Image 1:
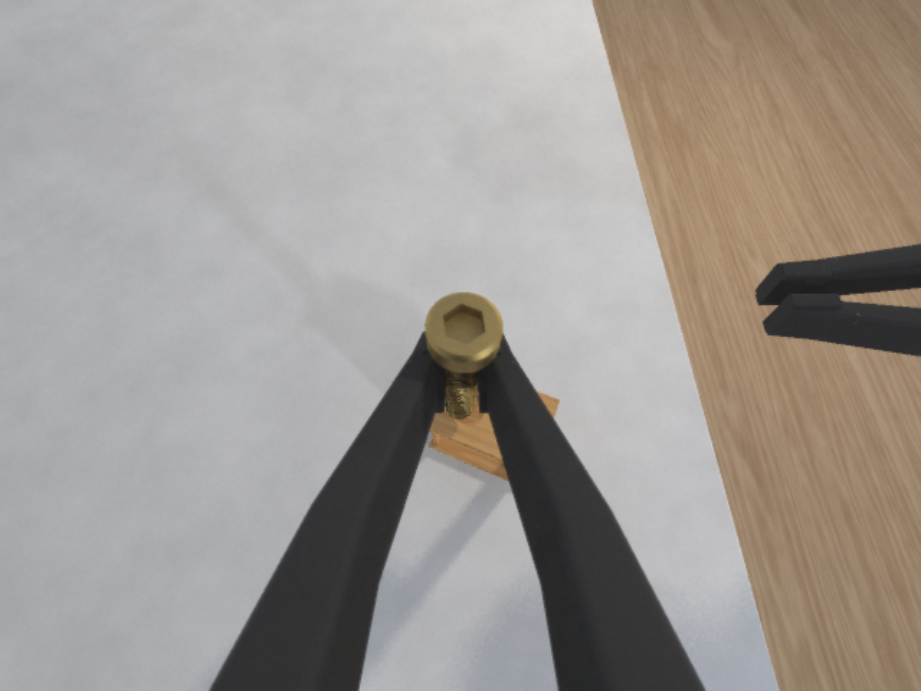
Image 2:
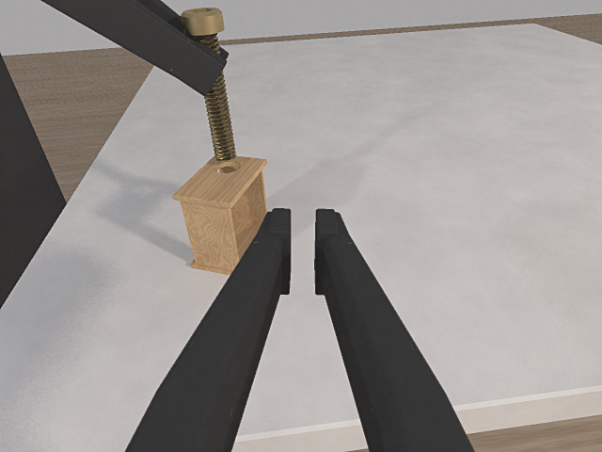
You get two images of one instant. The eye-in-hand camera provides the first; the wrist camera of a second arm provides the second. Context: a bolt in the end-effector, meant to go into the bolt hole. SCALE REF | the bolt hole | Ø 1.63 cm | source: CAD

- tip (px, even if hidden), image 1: (459,405)
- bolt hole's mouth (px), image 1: (466,408)
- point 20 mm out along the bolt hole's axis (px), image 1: (467,397)
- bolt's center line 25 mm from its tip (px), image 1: (460,392)
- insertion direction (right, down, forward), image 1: [-0.01, 0.40, 0.92]
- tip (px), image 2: (226,158)
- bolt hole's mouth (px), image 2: (226,166)
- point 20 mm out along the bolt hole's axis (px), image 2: (222,141)
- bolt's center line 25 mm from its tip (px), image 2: (220,126)
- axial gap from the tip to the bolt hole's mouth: 5.4 mm
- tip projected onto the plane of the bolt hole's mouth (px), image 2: (227,164)
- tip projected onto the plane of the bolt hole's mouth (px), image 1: (459,408)
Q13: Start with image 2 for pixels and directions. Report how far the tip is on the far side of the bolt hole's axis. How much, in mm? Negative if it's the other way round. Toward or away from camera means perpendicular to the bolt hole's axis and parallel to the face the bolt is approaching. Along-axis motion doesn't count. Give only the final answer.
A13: 3.5
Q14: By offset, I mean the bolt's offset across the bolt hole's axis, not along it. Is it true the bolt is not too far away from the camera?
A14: No
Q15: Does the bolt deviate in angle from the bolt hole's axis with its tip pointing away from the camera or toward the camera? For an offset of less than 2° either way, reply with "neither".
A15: neither
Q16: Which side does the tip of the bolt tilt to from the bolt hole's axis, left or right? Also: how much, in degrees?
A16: 0°
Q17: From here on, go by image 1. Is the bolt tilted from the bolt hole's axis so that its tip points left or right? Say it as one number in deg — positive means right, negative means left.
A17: 0
